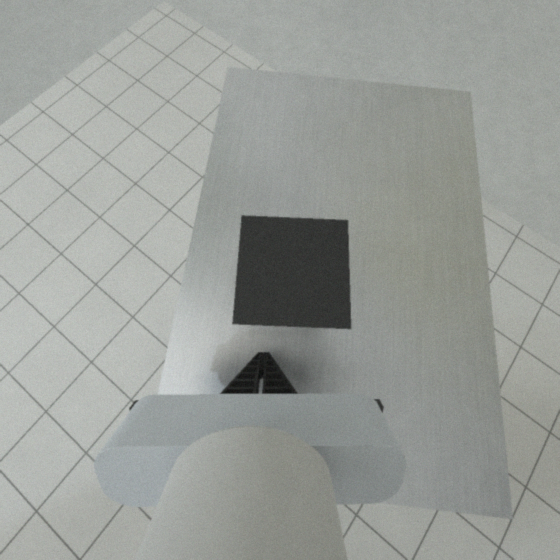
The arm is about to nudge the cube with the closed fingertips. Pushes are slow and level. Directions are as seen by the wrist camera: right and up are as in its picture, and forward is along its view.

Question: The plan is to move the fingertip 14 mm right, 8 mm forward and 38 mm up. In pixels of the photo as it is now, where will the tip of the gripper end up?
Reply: (281, 305)

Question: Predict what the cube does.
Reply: It slides along with almost no turn.
